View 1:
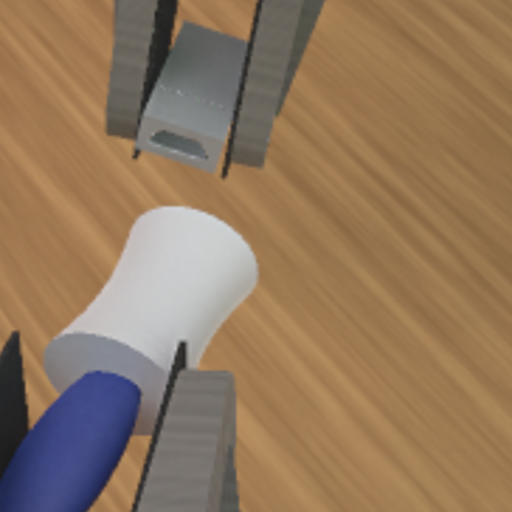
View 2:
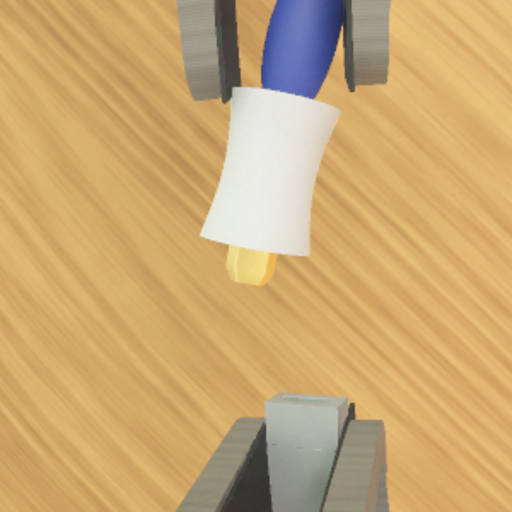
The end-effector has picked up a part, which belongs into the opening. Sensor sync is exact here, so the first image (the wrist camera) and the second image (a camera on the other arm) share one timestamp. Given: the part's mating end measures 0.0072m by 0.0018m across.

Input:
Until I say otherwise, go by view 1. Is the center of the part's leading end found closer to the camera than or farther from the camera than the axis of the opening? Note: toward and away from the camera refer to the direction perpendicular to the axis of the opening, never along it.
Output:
closer
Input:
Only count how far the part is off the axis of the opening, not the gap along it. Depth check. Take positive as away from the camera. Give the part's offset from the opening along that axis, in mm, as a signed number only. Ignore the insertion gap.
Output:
-4.6
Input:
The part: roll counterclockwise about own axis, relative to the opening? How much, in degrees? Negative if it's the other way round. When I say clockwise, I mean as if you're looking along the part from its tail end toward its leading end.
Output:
28
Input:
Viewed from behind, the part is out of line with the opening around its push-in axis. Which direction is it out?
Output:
Counterclockwise
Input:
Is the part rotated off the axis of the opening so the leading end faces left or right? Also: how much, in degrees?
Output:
11° right
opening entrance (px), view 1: (178, 144)
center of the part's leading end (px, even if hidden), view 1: (211, 227)
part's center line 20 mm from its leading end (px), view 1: (139, 342)
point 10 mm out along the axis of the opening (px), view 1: (161, 192)
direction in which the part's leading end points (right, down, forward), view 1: [0.31, -0.59, 0.74]
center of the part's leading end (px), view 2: (247, 283)
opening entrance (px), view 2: (306, 399)
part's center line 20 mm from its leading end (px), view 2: (275, 145)
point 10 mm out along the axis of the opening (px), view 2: (305, 334)
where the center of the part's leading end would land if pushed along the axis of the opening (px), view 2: (251, 403)
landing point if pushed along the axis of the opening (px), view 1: (239, 136)
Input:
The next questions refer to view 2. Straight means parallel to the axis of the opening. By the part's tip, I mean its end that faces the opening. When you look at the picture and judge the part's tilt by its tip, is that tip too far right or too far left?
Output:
The tip is too far left.
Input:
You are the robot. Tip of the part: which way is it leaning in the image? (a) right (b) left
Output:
b
